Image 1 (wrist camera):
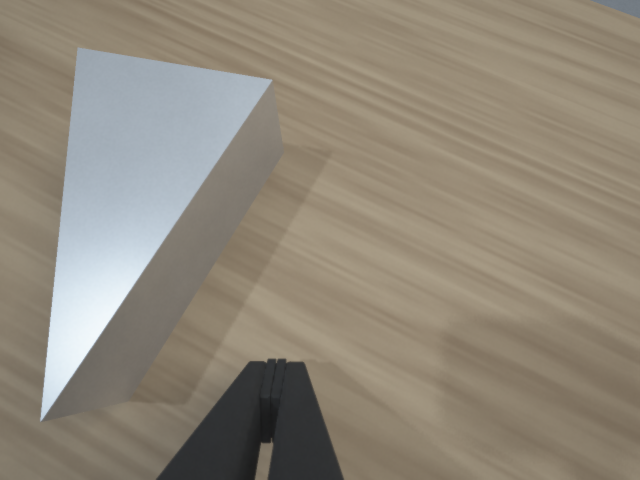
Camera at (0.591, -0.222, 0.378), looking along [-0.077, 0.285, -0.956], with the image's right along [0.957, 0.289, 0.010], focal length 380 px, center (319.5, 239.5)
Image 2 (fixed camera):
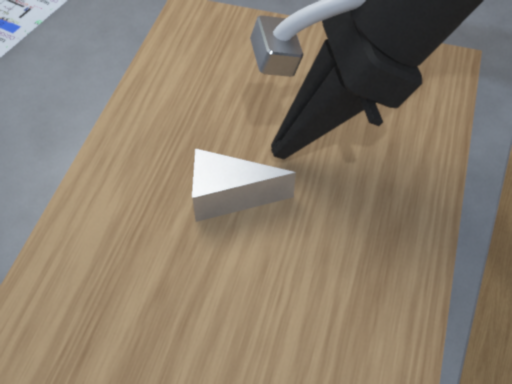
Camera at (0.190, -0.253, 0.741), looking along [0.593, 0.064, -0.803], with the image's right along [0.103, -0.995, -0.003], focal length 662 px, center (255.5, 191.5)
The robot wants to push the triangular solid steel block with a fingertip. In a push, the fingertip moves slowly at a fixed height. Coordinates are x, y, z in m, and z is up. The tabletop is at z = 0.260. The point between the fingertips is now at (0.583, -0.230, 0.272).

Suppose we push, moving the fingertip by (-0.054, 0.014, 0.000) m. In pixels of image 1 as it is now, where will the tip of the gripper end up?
(111, 269)

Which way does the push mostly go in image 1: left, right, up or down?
left

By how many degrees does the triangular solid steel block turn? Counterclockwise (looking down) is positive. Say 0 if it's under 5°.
-34
